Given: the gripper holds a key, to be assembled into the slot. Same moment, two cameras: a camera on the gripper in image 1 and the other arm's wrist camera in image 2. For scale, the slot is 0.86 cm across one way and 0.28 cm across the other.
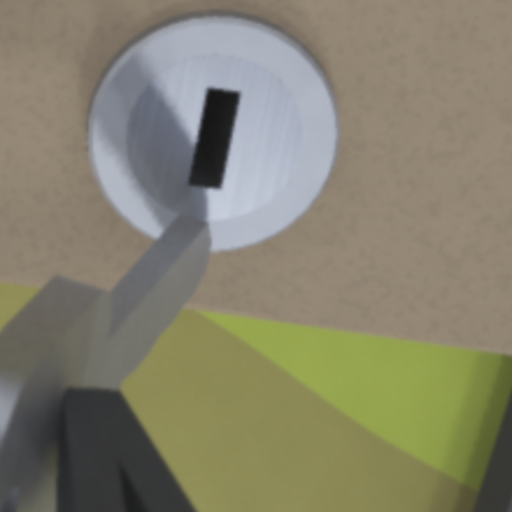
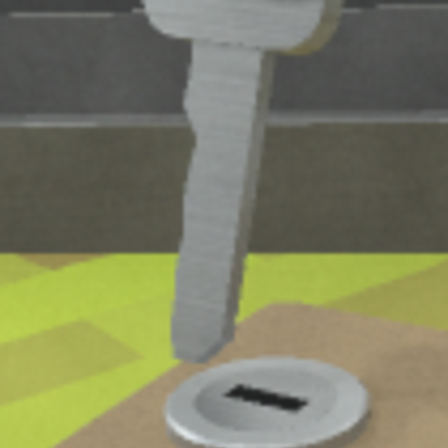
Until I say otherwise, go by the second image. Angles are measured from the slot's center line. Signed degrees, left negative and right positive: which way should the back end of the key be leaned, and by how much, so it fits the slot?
-13°
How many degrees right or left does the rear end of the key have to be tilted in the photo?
13° left.
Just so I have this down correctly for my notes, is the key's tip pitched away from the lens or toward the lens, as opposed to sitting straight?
Toward
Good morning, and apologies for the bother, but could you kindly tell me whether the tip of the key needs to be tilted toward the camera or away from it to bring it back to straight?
Away
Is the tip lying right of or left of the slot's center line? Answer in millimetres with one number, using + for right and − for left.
-7
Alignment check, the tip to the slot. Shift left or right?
right
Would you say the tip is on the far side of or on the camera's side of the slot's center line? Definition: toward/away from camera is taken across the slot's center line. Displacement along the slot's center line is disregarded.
far side
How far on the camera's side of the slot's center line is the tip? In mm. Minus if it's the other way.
-5
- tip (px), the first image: (194, 252)
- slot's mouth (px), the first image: (214, 138)
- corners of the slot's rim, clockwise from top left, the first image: (206, 86), (241, 91), (221, 190), (187, 185)
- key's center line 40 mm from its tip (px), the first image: (19, 463)
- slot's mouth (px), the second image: (266, 398)
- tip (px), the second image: (190, 360)
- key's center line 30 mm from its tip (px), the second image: (233, 50)
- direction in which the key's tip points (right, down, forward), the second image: [-0.16, 0.95, 0.26]
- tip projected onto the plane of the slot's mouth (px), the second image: (192, 381)
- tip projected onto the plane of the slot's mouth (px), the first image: (192, 240)
